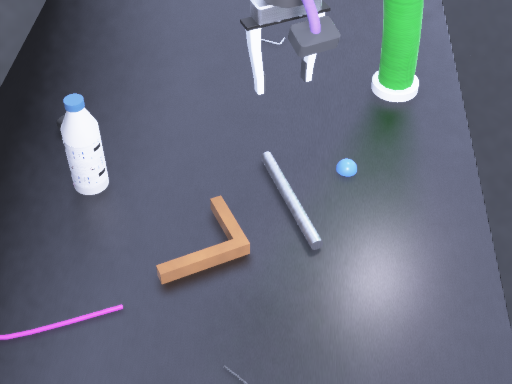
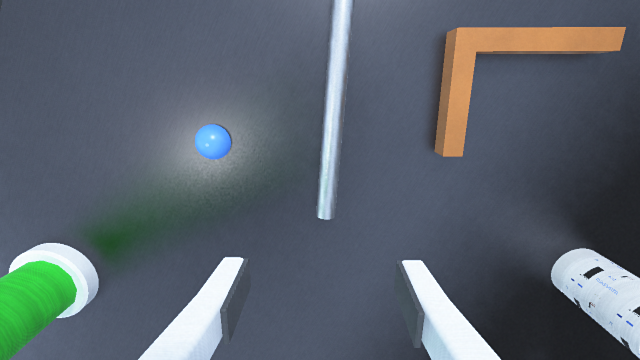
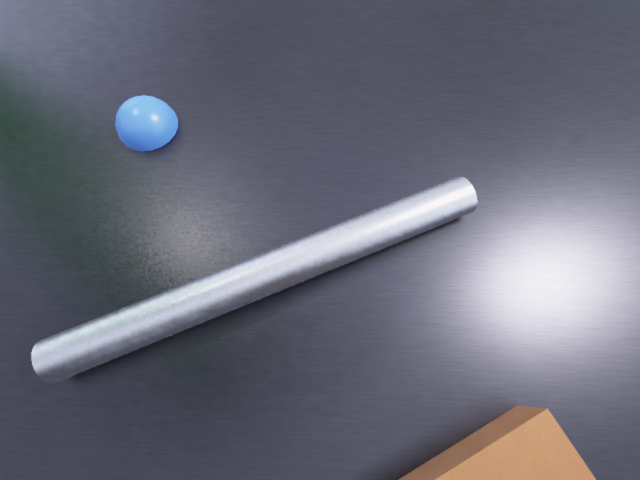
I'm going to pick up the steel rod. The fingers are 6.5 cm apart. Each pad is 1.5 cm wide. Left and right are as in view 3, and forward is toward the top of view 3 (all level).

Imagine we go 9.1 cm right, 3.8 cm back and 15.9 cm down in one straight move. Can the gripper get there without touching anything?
Yes.
